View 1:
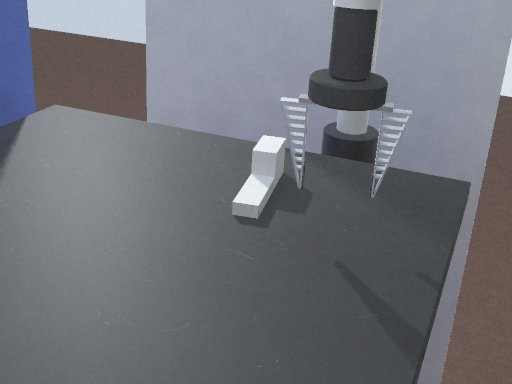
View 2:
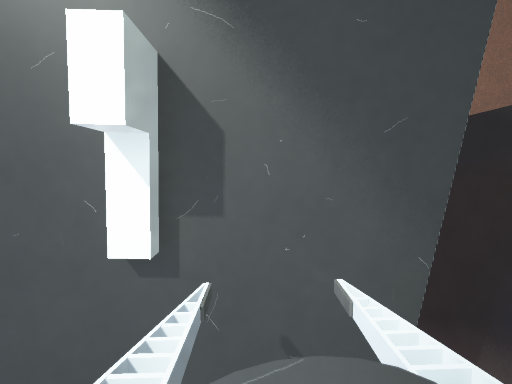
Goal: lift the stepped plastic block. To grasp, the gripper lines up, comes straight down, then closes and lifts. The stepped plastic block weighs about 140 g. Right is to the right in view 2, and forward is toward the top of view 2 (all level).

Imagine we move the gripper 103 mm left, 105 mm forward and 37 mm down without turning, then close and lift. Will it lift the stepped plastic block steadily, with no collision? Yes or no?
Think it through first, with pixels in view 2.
Open fingertips: [77, 126] and [181, 124]
Their height above the table: 14 mm
Way in: clear.
The fingers overlap it by 37 mm from their tips.
Width at the pads: 32 mm
Once gripped, the pads press on it head-on.
Weight: about 140 g
Center of mass: [124, 123], 1 mm horizontally from the middle of where it's gripped
The pads can hold that.
Answer: Yes

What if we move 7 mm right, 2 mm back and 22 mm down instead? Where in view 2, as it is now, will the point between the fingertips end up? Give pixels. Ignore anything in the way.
[280, 274]

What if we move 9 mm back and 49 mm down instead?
[268, 270]

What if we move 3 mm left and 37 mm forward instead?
[269, 229]

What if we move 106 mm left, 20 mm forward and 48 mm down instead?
[137, 235]

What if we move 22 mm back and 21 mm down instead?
[270, 302]

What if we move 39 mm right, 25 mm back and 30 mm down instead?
[320, 300]
